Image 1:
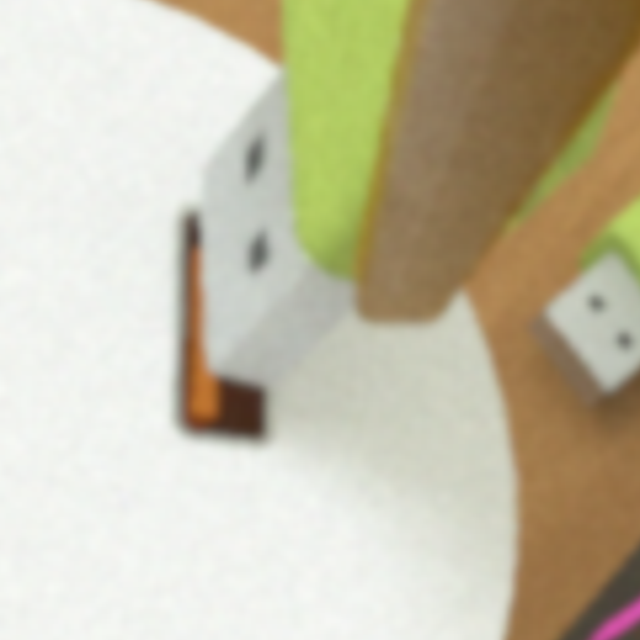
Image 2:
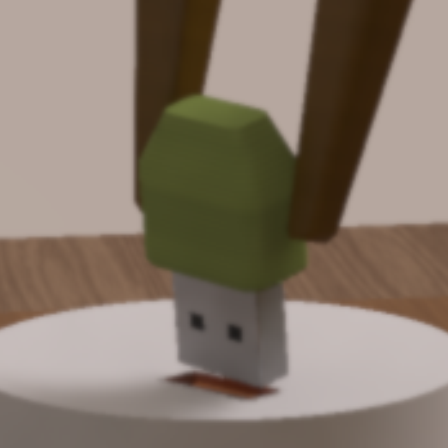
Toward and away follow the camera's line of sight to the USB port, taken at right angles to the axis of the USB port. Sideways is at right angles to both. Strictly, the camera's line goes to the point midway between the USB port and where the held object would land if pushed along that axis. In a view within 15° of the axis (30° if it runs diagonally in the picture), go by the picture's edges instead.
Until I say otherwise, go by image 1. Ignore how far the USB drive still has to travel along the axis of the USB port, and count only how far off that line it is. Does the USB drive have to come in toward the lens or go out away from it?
in

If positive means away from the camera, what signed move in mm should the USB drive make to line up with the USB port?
-1.2 mm

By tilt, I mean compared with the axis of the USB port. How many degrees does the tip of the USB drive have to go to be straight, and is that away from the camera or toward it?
9°, away from the camera

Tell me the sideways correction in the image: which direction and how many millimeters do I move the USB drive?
Right, 1.0 mm

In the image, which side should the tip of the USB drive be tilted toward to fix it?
Right

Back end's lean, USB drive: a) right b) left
a
